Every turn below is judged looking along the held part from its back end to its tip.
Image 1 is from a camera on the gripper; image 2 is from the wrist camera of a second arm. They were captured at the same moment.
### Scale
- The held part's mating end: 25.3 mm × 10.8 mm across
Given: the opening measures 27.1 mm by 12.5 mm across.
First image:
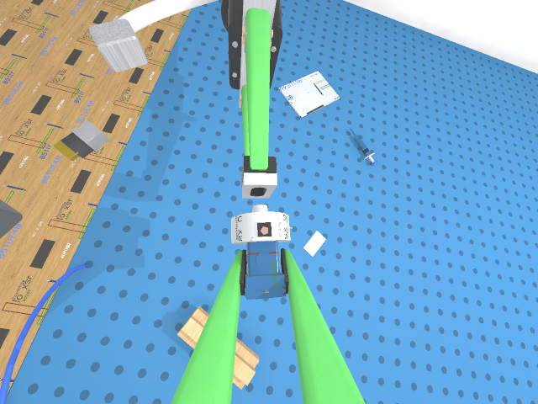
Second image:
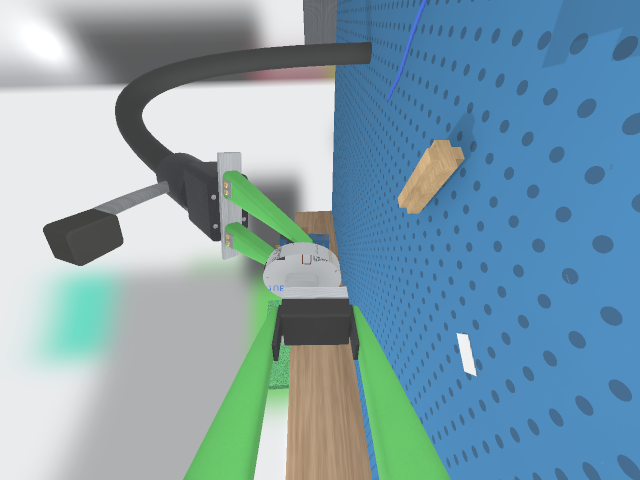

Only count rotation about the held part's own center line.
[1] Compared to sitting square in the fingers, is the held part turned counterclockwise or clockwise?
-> clockwise
